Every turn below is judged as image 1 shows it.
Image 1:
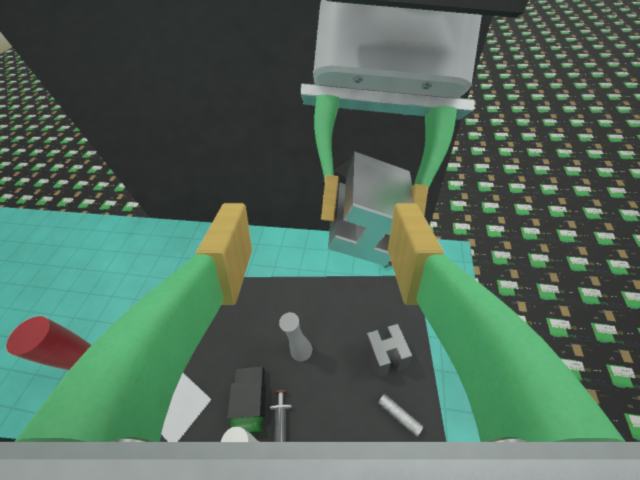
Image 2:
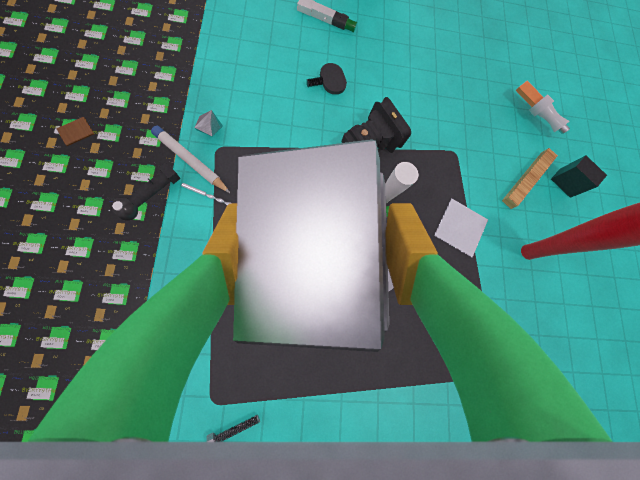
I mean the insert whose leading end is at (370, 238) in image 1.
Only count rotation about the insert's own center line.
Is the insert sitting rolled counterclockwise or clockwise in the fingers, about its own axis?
Clockwise
